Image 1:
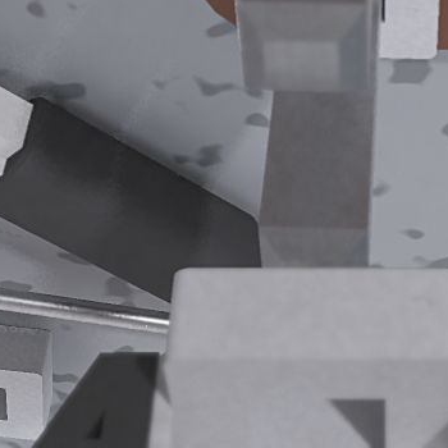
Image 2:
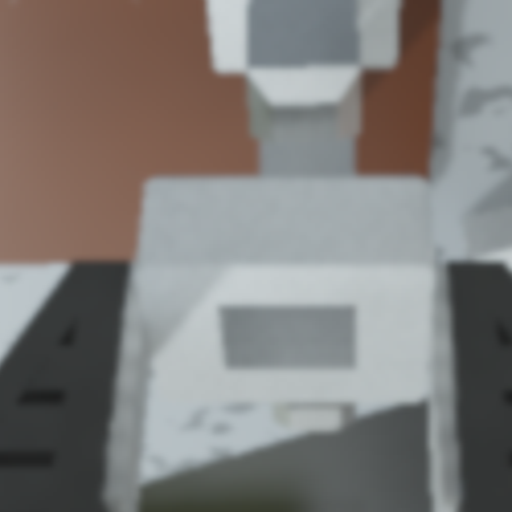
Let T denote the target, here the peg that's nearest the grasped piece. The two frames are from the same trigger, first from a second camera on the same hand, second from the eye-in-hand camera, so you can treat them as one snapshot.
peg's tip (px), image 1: (313, 278)
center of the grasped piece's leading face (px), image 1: (320, 342)
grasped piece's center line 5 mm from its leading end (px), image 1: (319, 400)
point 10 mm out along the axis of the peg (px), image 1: (304, 386)
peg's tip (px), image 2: (305, 122)
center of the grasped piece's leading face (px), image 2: (291, 250)
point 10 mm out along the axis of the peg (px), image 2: (307, 230)
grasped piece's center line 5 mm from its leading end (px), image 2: (289, 307)
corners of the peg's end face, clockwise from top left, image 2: (271, 103), (337, 101), (338, 140), (273, 142)
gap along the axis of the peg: 0.9 cm
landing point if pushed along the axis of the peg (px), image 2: (290, 156)
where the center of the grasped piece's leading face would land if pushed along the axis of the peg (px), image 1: (327, 247)

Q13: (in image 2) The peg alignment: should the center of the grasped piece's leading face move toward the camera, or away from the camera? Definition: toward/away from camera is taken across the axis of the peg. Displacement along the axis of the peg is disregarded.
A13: toward

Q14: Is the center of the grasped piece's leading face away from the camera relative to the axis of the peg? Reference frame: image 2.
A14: yes

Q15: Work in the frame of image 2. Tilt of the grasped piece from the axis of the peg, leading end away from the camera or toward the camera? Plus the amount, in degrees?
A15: 0°

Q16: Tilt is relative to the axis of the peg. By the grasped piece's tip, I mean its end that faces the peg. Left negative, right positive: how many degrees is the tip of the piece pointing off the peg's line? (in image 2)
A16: 2°

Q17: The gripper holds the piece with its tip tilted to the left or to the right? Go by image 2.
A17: The tip is tilted to the right.

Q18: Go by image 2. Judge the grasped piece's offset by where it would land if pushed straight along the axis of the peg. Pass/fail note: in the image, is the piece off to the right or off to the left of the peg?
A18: Off to the left

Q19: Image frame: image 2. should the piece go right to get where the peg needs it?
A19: yes
